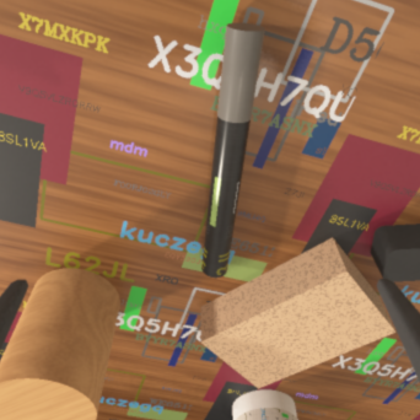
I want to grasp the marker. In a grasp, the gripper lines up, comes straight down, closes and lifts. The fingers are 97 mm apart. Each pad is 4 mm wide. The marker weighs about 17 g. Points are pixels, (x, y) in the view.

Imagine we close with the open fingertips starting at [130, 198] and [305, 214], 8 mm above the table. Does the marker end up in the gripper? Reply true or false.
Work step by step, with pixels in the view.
Way in: clear.
The fingers overlap it by 8 mm from their tips.
Width at the pads: 15 mm
Once gripped, the pads press on it head-on.
Weight: about 17 g
Center of mass: [227, 169], 24 mm horizontally from the middle of where it's gripped
The pads can hold that.
Answer: true
